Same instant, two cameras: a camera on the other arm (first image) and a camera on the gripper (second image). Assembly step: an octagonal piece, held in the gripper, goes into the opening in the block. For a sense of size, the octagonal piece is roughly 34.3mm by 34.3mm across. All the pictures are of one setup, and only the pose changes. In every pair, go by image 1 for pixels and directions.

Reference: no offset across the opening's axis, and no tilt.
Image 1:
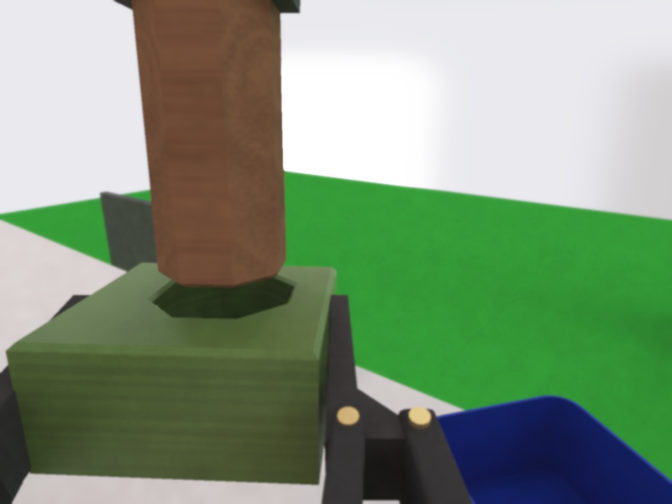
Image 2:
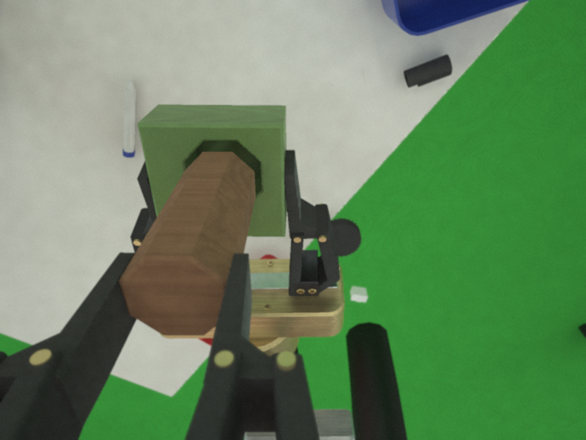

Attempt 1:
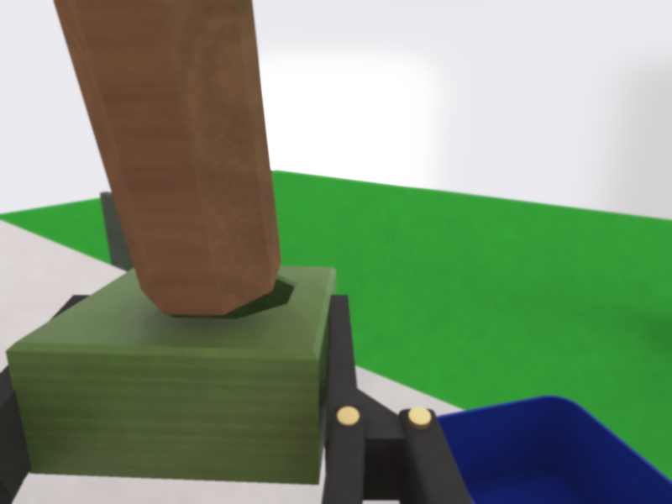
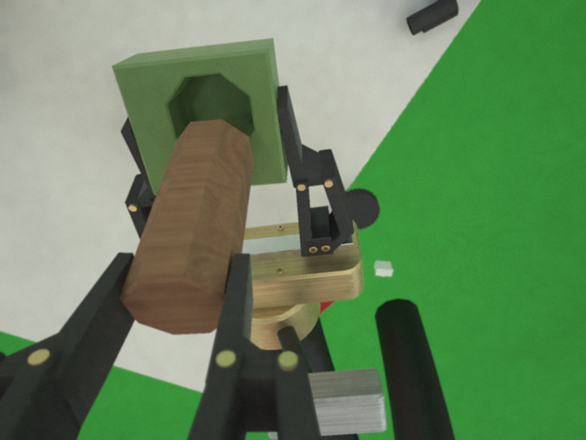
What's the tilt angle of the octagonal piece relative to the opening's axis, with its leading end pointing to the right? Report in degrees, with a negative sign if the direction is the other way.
6
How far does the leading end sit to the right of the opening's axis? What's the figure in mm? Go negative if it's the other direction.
-3.0
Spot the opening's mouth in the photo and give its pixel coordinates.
(226,290)
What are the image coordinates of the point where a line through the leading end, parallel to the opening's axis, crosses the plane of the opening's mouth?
(216,307)
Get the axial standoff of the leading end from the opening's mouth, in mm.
8.3 mm

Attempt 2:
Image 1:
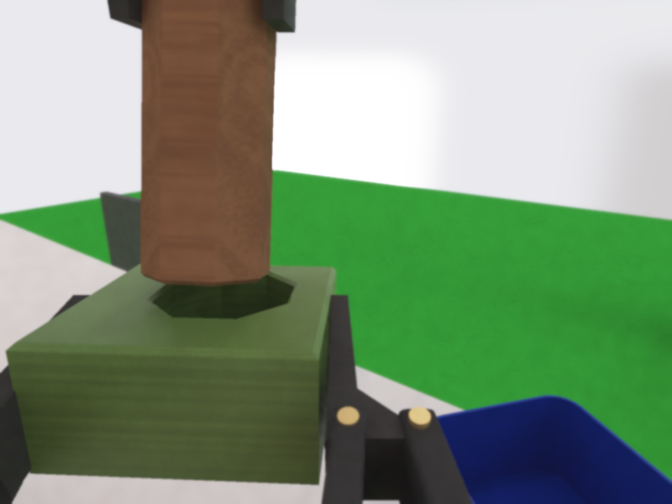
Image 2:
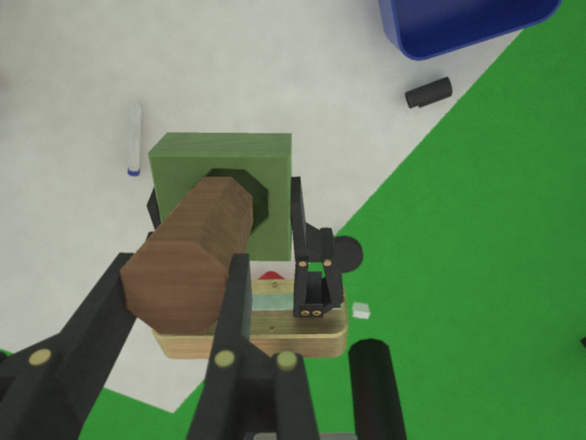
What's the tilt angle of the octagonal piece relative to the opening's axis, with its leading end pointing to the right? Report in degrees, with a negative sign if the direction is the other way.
-5
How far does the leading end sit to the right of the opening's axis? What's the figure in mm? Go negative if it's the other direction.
-5.1
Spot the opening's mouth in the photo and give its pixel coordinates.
(226,290)
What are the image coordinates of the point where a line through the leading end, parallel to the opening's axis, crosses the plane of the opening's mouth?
(209,290)
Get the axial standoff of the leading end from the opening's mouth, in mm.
4.5 mm
